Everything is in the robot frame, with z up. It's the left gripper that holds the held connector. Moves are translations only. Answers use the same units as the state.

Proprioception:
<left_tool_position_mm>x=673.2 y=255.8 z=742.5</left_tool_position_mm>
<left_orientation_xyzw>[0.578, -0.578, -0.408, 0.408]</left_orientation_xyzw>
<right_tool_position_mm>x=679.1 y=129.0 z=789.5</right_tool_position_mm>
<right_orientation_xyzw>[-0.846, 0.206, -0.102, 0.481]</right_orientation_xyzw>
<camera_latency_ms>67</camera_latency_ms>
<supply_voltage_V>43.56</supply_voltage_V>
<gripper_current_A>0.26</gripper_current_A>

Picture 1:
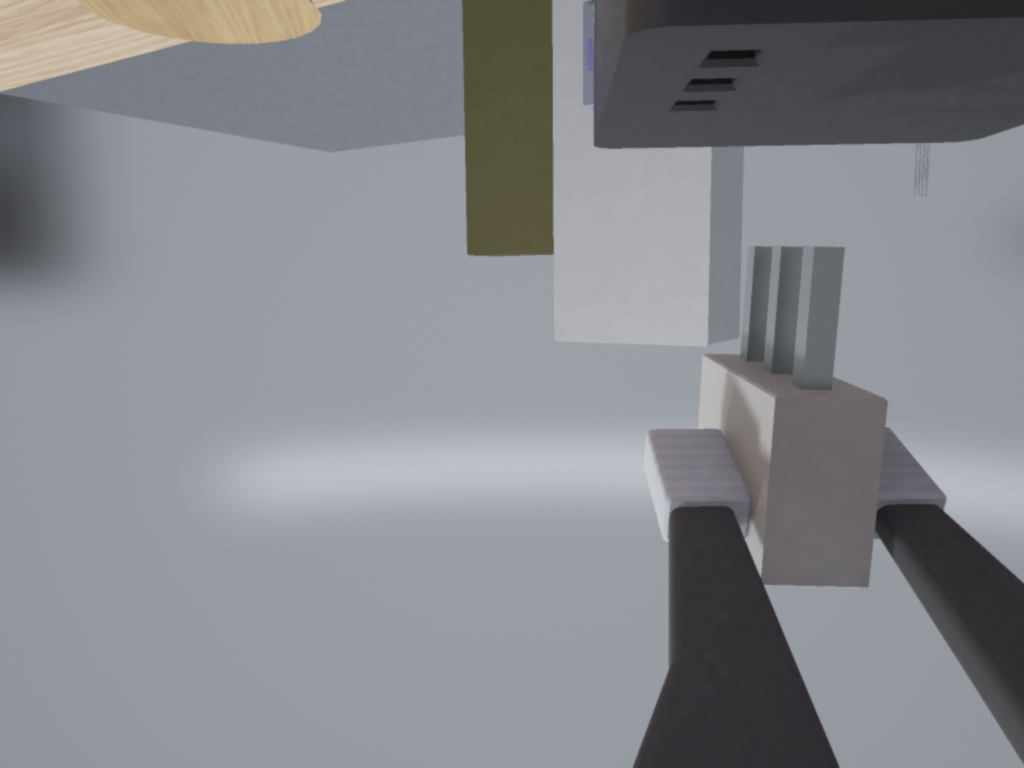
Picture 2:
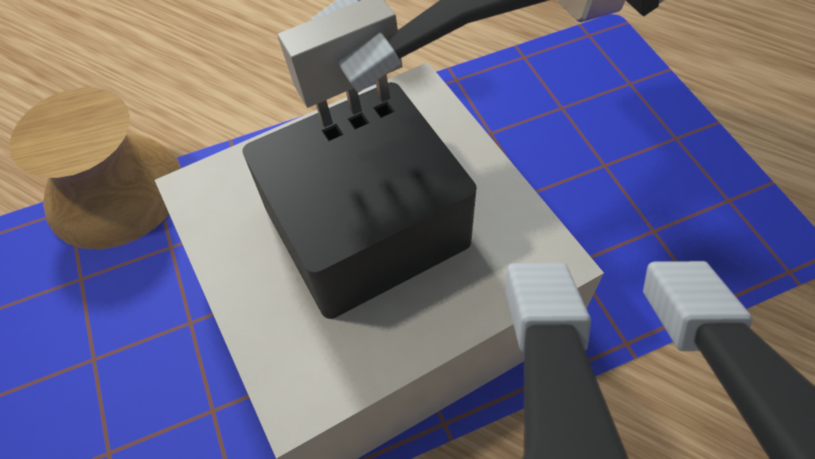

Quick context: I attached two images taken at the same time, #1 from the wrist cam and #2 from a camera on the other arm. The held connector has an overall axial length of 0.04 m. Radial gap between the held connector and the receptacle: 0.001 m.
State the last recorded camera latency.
67 ms
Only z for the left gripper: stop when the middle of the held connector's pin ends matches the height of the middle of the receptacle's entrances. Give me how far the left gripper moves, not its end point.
x=0.0 y=0.0 z=-19.9
